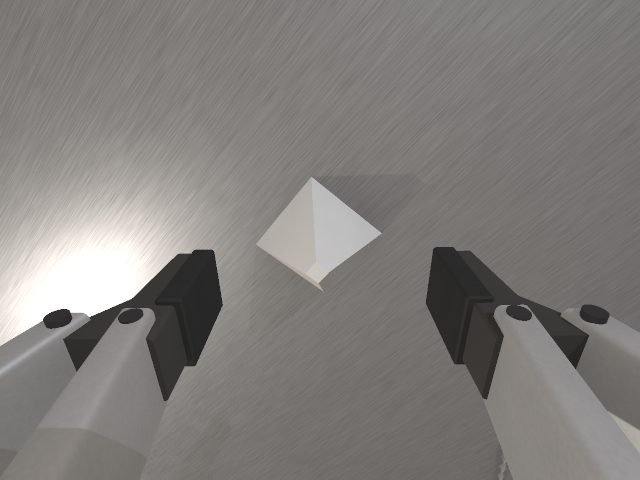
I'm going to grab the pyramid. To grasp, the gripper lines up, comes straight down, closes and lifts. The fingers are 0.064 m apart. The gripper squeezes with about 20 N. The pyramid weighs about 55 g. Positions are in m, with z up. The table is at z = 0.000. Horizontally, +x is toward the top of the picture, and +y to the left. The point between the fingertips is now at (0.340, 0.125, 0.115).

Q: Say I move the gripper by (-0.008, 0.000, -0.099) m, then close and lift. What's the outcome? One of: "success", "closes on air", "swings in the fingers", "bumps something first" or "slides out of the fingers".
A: slides out of the fingers

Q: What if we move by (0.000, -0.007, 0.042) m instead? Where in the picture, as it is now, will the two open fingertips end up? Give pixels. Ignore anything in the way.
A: (197, 390) and (527, 388)

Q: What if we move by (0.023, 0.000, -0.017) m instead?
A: (224, 190) and (423, 187)

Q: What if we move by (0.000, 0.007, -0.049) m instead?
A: (233, 220) and (380, 218)

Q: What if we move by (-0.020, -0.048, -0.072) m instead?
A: (354, 240) and (477, 239)
